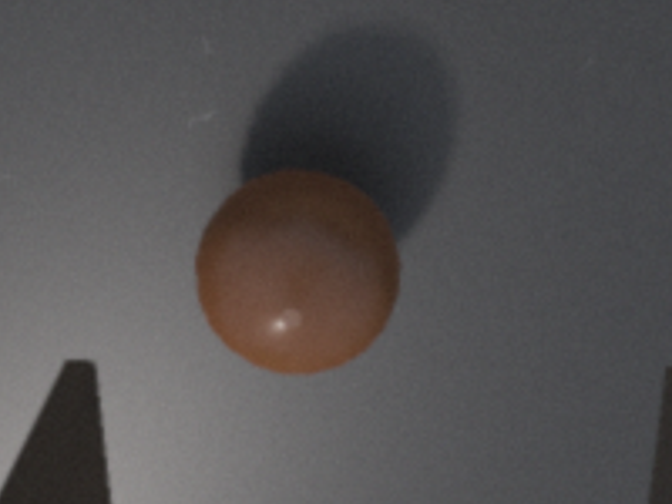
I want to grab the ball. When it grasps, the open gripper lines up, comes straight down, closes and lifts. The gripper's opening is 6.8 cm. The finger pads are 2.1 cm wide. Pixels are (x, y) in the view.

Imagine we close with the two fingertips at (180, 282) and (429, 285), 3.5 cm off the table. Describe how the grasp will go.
It's held firmly, and lifts cleanly.
